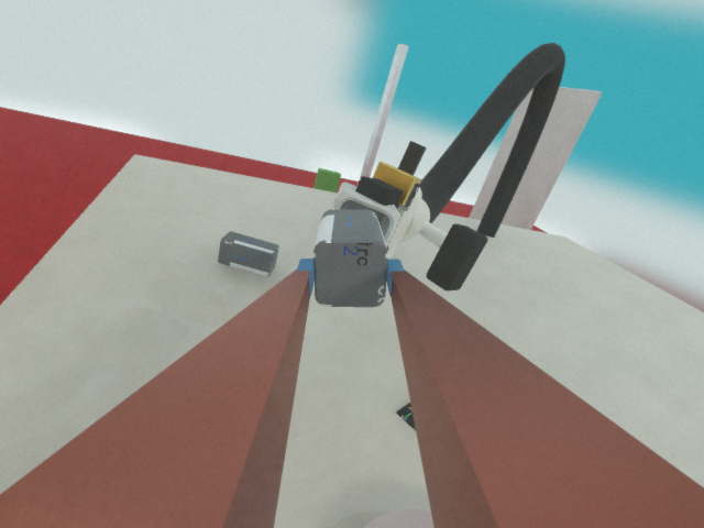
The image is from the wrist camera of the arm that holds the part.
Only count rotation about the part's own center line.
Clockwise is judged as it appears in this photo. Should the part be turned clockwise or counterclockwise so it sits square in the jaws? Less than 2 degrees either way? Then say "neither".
neither
